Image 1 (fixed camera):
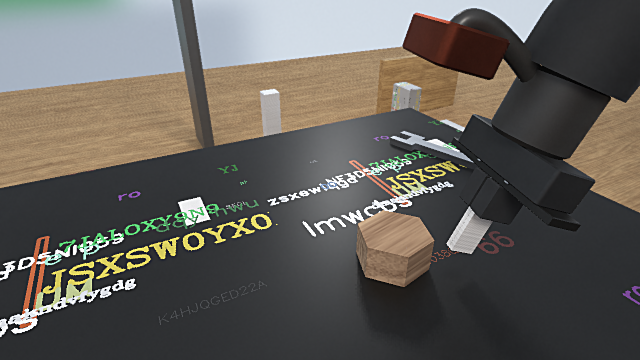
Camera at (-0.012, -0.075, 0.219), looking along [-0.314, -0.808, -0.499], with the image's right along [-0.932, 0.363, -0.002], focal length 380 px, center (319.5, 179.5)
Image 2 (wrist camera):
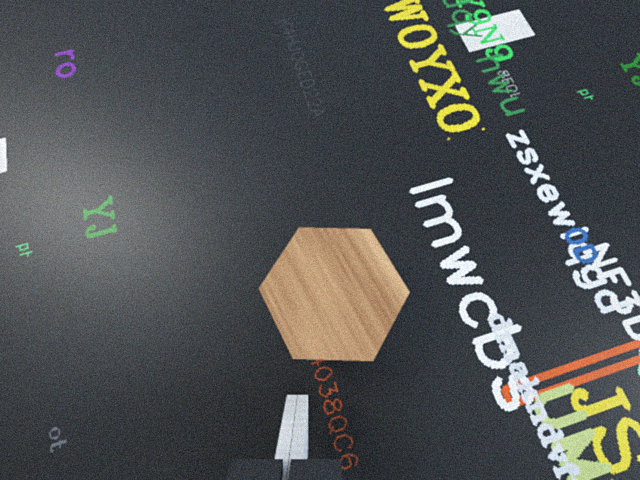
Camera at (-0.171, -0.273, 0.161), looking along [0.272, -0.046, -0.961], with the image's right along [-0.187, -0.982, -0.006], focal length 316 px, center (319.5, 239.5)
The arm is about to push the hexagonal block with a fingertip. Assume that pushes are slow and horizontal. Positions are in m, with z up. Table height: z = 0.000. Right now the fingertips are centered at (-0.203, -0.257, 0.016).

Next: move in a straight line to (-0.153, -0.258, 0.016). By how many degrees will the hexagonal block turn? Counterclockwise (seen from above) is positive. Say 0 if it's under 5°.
-40

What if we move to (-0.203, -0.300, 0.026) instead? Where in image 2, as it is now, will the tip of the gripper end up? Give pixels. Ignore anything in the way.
(405, 400)

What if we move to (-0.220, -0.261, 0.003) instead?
(315, 449)

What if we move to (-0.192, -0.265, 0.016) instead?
(314, 385)

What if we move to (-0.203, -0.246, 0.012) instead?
(273, 420)
